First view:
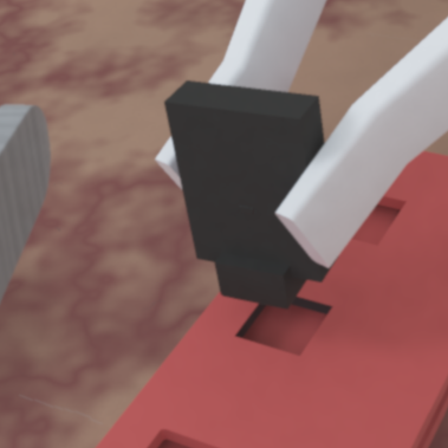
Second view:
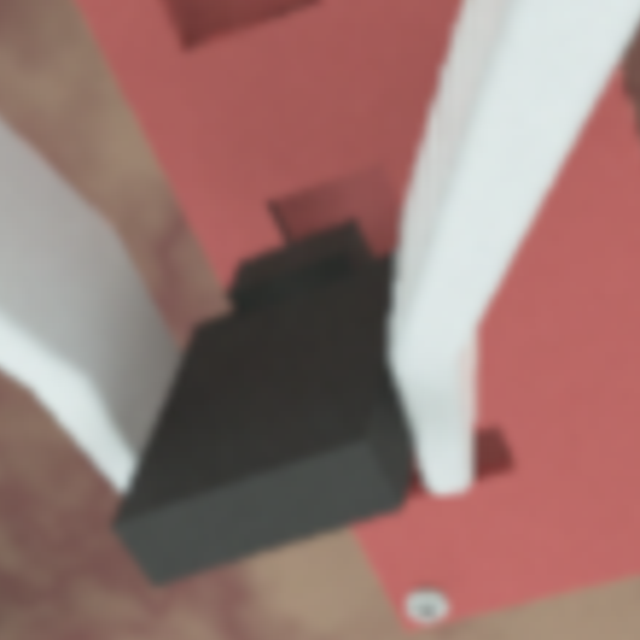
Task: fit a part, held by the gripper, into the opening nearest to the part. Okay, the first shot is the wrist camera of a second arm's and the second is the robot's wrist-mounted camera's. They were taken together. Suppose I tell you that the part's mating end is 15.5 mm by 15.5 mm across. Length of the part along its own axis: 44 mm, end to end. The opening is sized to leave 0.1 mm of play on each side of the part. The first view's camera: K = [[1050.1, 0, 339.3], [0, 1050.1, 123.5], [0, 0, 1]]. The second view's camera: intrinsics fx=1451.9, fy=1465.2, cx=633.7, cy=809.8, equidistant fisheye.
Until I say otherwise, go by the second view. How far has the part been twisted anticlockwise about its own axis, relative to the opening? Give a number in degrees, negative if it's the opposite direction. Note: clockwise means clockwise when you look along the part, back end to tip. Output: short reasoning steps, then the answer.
Across its tip, its midline runs from [271, 307] to [381, 268]
Matched to the opening, that would run from [270, 304] to [382, 271]
So it's rolled about 3° anticlockwise
Final answer: 3
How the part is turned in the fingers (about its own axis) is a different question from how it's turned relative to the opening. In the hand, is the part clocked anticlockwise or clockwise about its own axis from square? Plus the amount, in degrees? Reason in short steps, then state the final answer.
Across its tip, its midline runs from [271, 307] to [381, 268]
Square in the fingers, that would run from [266, 291] to [386, 284]
So it's rolled about 18° anticlockwise
Final answer: 18 deg anticlockwise
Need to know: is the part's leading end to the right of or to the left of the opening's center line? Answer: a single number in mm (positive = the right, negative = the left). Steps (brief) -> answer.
Tip at [325, 287], opening at [346, 234]
Gap along the axis ≈ 11.5 mm
Pushed straight in, it lands at [335, 240]
Its miss has a component of 9.0 px to the left
Scale that way ≈ 7.91 px/mm
Offset = 9.0 / 7.91 = 1.1 mm
Final answer: -1.1
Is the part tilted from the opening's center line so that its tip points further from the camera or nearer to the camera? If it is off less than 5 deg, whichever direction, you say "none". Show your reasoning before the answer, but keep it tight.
Tip at [325, 287]
30 mm back along its center line: [278, 433]
If it were straight, that would be at [294, 438]
The difference has a component of 1.6 px nearer to the camera
At about 7.66 px/mm, that's 1.6 / 7.66 = 0.2 mm
Its back end leans asin(0.2 / 30) = 0° that way
Final answer: none
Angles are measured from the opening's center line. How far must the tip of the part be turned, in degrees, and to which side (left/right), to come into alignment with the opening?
3 degrees, left
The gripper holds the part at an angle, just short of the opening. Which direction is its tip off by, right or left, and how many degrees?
Right, 3 degrees
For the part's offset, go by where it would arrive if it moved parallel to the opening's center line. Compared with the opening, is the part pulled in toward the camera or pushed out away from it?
Pushed out
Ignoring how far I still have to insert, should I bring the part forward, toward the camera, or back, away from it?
I should bring it forward.
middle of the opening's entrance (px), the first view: [284, 321]
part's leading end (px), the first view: [270, 280]
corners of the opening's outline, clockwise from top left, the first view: [269, 288], [333, 306], [300, 356], [234, 336]
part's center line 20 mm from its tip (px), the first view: [257, 202]
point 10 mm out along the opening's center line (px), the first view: [279, 286]
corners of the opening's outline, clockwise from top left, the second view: [264, 202], [382, 162], [426, 266], [313, 302]
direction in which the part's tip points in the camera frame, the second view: [0.00, -0.77, 0.64]
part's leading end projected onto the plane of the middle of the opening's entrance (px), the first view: [276, 320]
